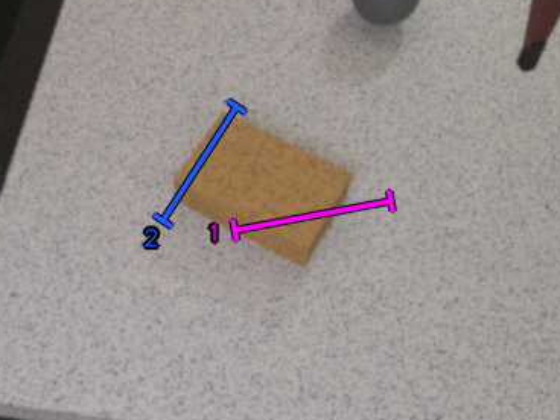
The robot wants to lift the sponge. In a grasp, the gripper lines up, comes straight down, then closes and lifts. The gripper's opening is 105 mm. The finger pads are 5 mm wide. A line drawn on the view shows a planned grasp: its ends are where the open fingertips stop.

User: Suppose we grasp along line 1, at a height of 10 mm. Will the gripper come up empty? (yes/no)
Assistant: yes
